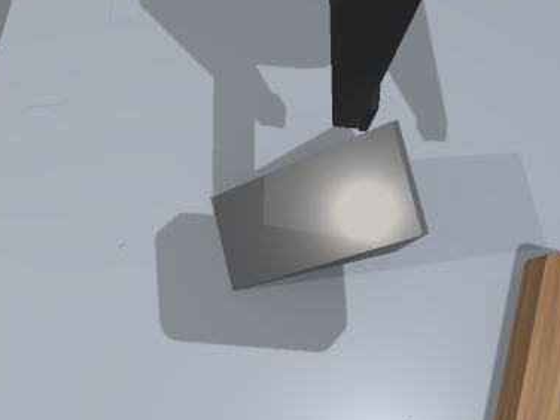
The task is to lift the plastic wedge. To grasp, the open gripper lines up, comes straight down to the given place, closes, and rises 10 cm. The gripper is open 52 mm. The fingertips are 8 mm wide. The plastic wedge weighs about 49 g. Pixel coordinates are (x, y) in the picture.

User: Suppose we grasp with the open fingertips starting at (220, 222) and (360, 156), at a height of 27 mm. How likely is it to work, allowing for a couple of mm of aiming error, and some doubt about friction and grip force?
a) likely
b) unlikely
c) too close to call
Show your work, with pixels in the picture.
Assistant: Way in: a finger hits the plastic wedge at (389, 142).
Answer: b
